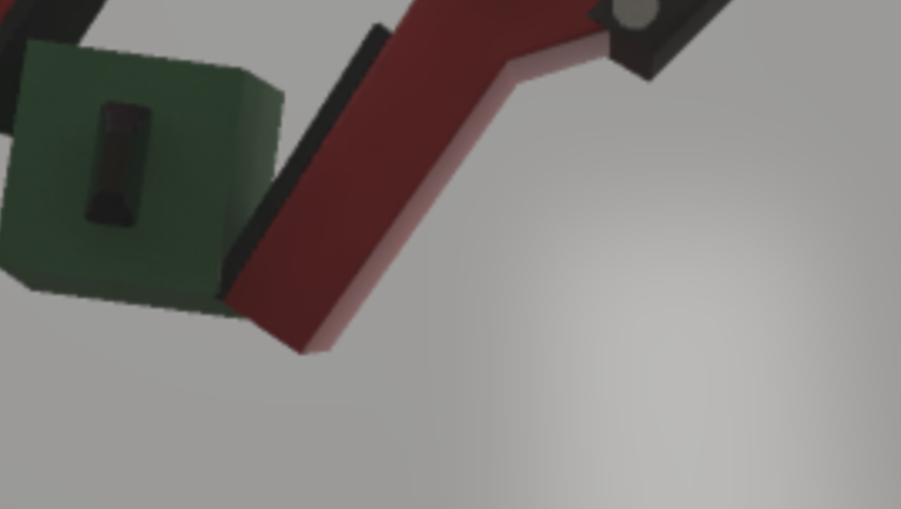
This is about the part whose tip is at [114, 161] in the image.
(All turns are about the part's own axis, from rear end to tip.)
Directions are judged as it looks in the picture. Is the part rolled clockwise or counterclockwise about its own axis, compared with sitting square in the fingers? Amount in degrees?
counterclockwise, 26°
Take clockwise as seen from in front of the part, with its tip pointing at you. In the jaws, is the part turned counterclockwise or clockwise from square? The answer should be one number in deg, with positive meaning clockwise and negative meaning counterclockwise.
-26
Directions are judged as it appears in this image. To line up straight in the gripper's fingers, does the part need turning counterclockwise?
no
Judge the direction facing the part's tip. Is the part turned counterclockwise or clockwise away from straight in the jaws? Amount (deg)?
counterclockwise, 26°
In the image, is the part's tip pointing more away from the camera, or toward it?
toward
